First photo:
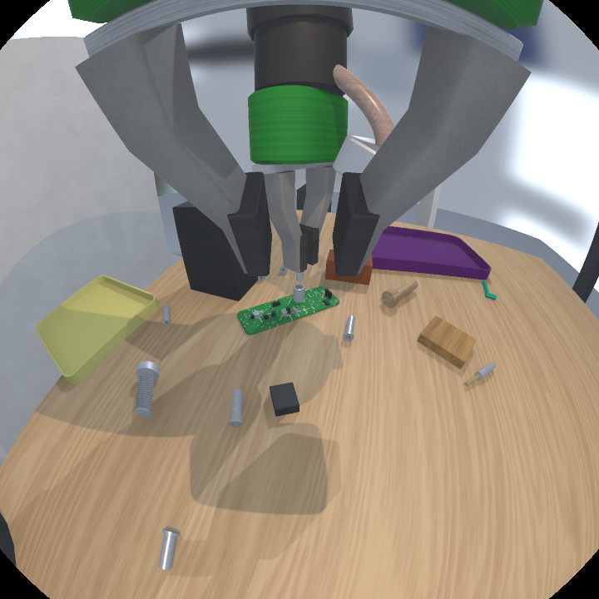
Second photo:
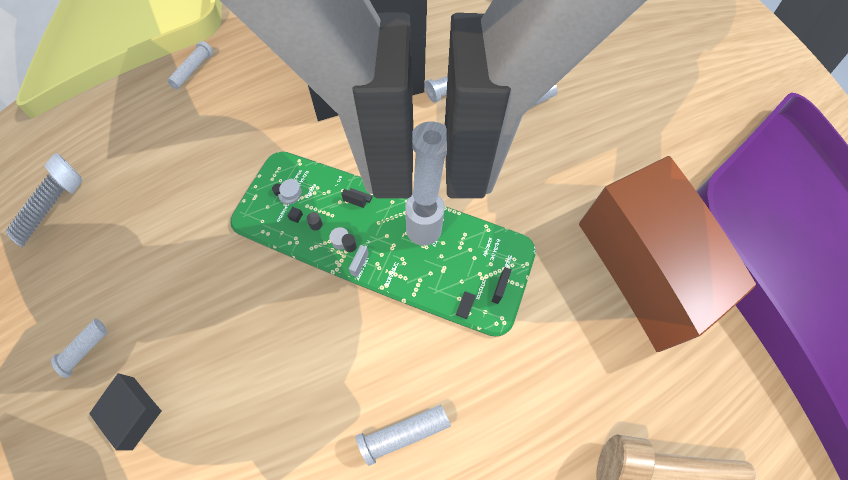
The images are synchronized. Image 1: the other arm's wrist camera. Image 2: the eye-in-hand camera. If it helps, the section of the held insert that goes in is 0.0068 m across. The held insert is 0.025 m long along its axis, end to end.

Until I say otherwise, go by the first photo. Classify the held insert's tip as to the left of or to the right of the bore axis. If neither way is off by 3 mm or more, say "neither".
neither
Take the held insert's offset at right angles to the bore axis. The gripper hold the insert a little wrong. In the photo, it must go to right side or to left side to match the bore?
Left side
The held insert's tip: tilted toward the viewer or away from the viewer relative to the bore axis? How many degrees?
Toward, 2°
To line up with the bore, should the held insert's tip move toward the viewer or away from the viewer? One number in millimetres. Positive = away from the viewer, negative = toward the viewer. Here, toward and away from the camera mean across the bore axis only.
+0.5
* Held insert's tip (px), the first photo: (299, 280)
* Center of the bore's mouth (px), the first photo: (299, 286)
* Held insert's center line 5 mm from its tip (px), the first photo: (299, 275)
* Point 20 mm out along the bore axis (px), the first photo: (299, 268)
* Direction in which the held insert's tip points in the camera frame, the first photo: [-0.03, 0.82, 0.57]
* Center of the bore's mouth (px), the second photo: (424, 206)
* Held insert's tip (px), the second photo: (425, 194)
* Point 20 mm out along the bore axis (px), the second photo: (426, 167)
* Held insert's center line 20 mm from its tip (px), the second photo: (430, 150)
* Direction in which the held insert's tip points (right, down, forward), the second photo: [-0.06, 0.41, 0.91]
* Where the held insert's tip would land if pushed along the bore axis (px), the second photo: (424, 208)
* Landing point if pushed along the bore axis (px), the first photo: (299, 287)
